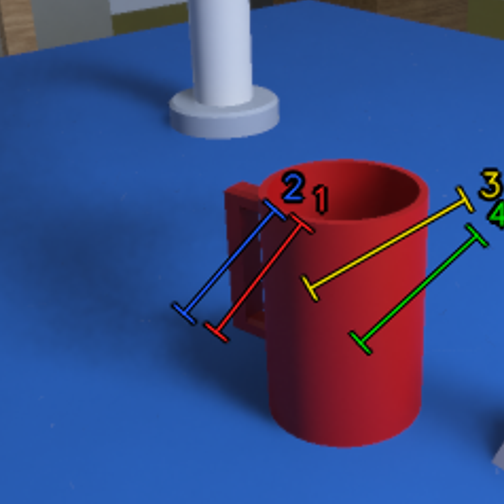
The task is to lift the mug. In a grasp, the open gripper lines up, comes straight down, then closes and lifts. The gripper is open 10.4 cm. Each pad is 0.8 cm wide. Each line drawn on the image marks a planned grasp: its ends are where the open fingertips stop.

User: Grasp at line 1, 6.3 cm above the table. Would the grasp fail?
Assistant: No.
